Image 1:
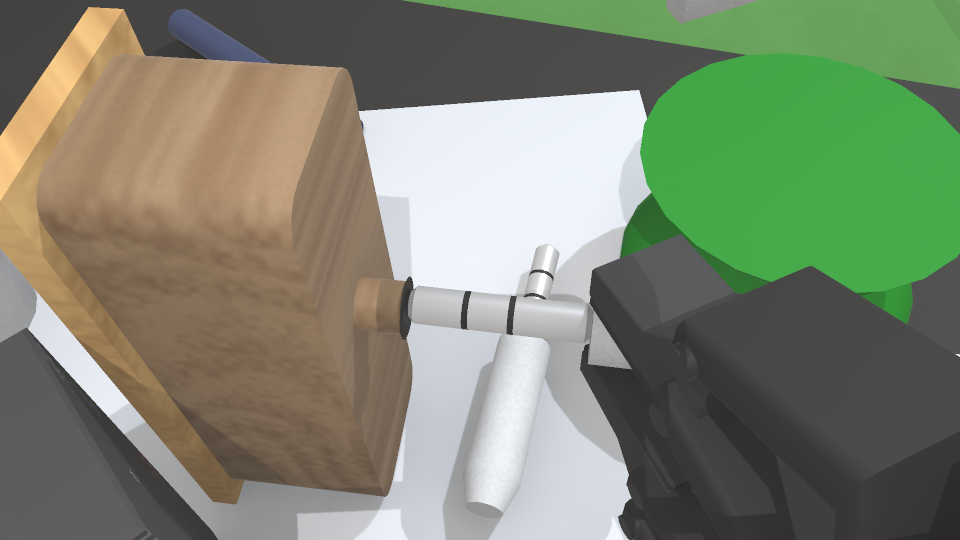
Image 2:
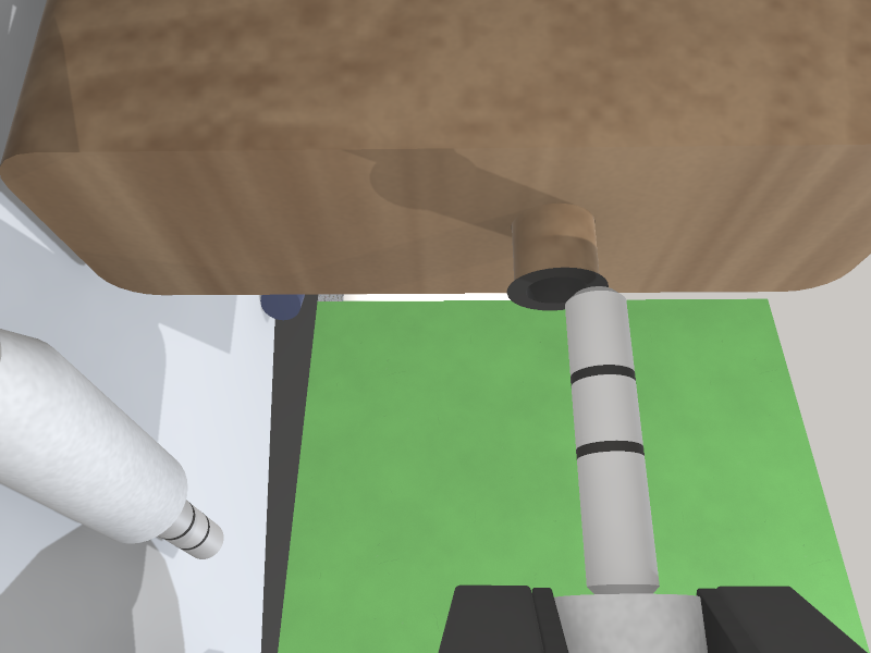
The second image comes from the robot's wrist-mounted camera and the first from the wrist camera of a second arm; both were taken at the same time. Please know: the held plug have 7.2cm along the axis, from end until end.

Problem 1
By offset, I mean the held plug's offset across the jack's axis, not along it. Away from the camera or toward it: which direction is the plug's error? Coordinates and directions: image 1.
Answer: Toward the camera.

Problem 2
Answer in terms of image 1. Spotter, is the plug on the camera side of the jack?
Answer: Yes

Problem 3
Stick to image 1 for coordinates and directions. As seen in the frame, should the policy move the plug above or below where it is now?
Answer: Below

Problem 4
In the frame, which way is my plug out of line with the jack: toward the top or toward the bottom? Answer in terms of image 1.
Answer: top

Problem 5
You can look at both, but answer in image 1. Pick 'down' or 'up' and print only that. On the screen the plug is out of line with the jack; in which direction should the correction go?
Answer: down
